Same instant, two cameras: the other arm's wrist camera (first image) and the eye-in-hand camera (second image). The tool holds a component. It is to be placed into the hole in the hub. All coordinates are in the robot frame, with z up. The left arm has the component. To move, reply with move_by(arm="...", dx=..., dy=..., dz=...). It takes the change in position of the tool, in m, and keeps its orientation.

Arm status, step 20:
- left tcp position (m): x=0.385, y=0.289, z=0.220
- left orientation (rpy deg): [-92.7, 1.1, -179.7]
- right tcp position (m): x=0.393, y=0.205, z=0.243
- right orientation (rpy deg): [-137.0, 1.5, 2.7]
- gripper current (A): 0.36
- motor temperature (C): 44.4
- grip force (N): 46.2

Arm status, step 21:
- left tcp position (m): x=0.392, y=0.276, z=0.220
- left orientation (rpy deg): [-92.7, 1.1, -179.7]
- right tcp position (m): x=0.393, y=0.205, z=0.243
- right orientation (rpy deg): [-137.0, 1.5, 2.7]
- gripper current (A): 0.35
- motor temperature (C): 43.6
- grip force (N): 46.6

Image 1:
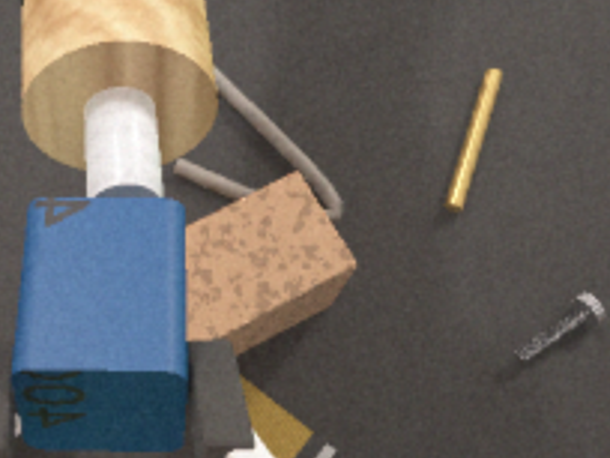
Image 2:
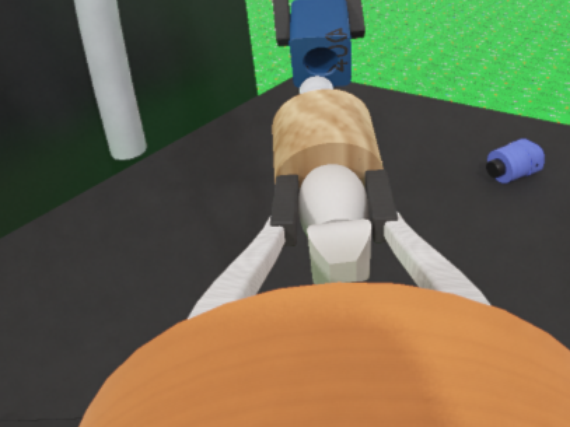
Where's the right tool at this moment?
x=0.393, y=0.205, z=0.243
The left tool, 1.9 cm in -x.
move_by(arm="left", dx=-0.019, dy=0.000, dz=0.000)
